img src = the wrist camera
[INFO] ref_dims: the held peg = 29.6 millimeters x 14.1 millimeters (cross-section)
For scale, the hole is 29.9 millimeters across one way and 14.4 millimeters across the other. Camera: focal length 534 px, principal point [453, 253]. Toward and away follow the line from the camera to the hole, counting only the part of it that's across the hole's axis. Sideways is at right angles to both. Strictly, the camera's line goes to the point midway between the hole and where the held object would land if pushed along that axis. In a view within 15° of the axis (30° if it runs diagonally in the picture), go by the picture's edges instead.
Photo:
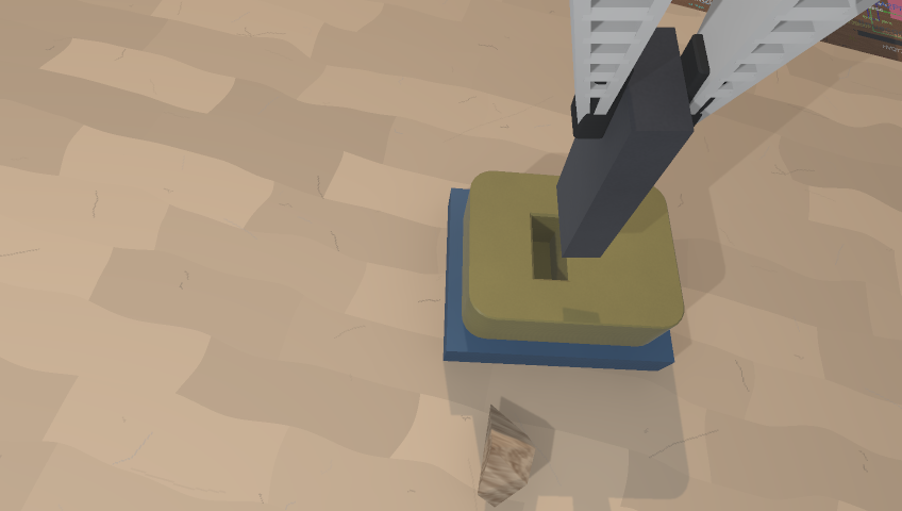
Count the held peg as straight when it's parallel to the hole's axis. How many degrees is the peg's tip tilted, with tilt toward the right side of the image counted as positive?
2°
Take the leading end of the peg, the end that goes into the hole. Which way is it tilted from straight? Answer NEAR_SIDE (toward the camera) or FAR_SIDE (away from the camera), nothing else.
FAR_SIDE
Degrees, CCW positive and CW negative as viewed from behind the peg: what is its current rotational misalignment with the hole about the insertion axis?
2°
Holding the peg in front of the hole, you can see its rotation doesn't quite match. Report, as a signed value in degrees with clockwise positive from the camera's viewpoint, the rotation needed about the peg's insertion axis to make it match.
+2 degrees
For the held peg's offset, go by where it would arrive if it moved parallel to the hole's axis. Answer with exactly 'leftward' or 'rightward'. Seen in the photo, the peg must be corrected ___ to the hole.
leftward
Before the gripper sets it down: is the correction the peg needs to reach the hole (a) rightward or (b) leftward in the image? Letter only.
b
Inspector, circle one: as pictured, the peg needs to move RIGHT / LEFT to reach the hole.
Left
